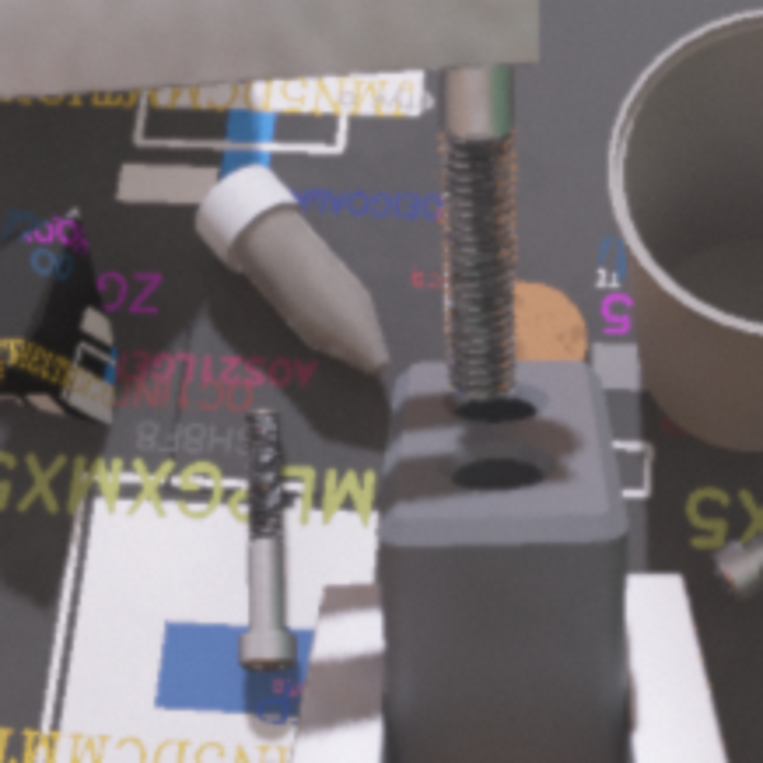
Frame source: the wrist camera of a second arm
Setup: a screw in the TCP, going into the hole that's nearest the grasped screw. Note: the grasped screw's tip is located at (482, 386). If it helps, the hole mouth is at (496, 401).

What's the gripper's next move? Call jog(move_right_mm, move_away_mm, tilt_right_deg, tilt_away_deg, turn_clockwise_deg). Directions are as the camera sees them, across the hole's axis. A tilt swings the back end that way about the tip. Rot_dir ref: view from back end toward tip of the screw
jog(1.5, 0.3, -1, 3, 0)
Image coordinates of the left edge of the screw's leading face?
(448, 387)
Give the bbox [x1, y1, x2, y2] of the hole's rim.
[454, 385, 537, 417]
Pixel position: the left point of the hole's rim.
(454, 402)
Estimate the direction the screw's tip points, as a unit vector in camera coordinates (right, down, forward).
[0.00, 0.87, 0.50]
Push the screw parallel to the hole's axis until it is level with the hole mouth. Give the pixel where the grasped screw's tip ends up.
(482, 402)
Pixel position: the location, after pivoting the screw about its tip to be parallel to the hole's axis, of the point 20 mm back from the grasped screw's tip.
(476, 212)
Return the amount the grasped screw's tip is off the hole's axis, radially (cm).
0.16
